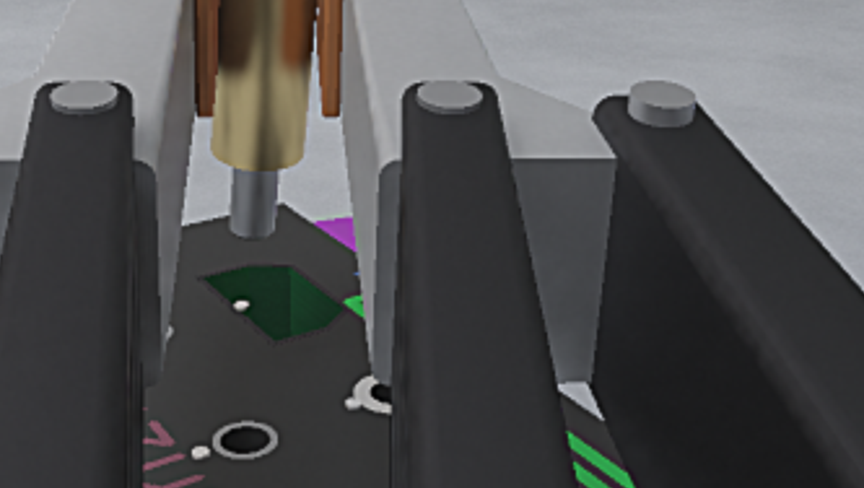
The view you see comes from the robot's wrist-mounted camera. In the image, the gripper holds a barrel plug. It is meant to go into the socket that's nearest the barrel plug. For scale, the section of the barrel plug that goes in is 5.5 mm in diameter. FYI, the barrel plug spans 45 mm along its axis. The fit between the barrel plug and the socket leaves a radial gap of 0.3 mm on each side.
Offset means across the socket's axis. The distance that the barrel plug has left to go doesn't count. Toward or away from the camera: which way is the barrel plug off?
Away from the camera

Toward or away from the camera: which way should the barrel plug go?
Toward the camera

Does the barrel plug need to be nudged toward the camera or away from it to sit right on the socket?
Toward it

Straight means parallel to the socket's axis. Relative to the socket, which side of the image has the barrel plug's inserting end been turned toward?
Left

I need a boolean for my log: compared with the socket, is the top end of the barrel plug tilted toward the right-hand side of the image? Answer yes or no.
yes

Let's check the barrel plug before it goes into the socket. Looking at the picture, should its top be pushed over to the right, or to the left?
Left

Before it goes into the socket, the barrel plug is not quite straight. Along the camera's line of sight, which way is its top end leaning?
Toward the camera

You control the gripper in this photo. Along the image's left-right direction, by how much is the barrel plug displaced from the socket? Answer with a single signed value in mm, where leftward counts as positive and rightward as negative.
-1.5 mm
